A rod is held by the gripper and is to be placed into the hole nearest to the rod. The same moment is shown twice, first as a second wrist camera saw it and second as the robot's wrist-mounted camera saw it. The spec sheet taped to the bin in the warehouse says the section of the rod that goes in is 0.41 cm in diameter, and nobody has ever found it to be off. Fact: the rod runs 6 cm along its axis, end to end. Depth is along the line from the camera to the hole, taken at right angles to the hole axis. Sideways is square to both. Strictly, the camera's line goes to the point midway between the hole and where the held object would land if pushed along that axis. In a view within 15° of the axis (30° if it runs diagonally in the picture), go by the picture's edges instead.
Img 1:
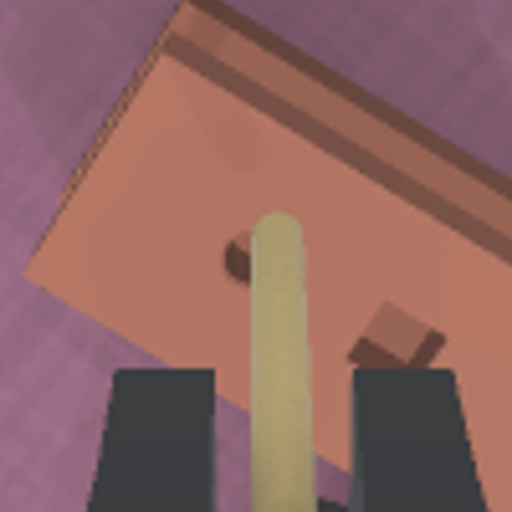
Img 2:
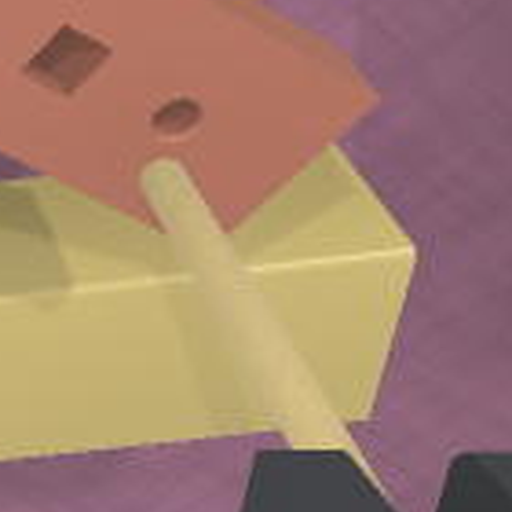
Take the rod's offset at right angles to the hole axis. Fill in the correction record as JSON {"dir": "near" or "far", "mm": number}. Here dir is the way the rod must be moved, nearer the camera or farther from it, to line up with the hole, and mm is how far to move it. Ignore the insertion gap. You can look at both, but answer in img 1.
{"dir": "far", "mm": 3.7}
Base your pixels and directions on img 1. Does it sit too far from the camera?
No.
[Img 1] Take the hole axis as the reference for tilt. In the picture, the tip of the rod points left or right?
left
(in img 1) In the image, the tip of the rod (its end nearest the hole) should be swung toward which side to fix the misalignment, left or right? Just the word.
right
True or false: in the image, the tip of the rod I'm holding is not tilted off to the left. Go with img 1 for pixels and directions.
False
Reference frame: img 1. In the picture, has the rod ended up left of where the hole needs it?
No
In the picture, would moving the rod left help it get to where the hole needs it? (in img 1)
Yes
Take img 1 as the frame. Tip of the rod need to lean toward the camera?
No
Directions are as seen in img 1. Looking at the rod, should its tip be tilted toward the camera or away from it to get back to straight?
away
